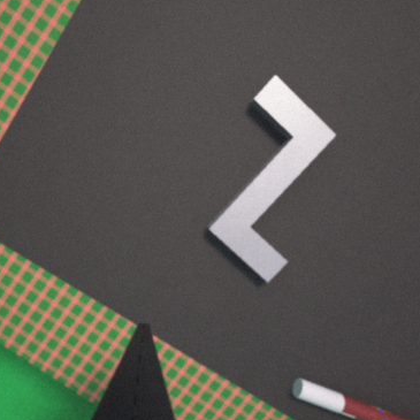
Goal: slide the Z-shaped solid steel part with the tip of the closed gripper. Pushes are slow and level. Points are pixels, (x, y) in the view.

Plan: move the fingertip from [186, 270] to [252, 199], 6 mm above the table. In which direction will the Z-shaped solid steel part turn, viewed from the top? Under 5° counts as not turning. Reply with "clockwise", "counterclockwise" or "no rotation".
no rotation
